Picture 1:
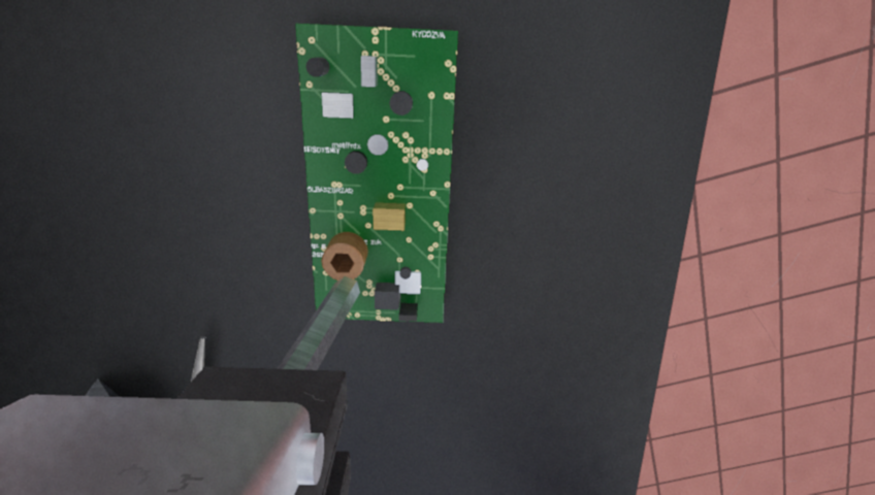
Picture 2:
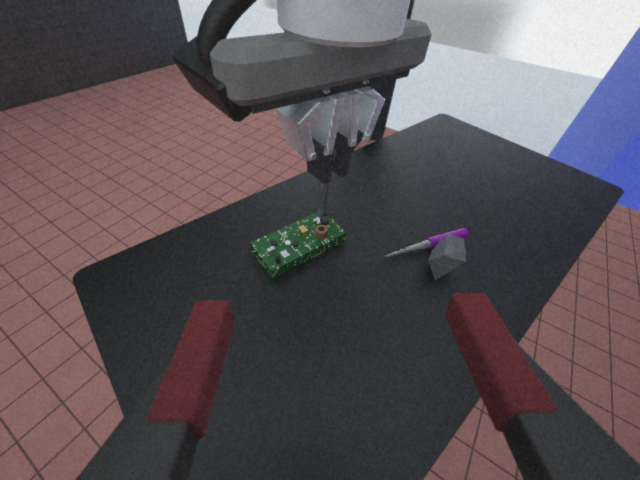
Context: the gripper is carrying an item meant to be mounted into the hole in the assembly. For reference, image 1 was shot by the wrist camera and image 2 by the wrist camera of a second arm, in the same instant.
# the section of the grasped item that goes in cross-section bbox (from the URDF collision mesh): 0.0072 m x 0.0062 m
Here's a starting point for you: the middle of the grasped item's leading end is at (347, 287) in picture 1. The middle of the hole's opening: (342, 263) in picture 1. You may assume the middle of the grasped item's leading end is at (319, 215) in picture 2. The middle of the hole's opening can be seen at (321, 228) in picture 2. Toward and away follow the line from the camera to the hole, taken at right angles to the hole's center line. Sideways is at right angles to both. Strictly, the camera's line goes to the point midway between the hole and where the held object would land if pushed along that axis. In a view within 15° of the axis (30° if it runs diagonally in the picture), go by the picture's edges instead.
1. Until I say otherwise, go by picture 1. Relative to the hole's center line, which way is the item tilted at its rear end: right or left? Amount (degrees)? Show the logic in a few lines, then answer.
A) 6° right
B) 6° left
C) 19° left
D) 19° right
Leading end at (347, 287)
30 mm back along its center line: (308, 350)
If it were straight, that would be at (323, 352)
The difference has a component of 14.2 px left
At about 4.72 px/mm, that's 14.2 / 4.72 = 3.0 mm
Its rear end leans asin(3.0 / 30) = 6° that way, so its leading end points right
Answer: B
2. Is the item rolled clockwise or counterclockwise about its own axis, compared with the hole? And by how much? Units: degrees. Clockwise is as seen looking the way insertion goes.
clockwise, 18°
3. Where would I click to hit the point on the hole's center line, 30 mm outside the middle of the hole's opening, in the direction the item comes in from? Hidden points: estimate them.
(319, 315)
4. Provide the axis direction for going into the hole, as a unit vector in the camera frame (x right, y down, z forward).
[0.00, -0.40, 0.92]
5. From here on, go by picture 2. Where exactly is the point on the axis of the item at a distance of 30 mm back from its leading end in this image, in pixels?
(323, 192)
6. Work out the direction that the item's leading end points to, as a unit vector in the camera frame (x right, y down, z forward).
[-0.11, 0.61, 0.79]
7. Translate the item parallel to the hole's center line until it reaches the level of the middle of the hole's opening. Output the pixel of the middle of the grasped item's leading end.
(319, 226)
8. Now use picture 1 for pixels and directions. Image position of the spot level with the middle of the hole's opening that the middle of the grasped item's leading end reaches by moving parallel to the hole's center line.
(356, 264)
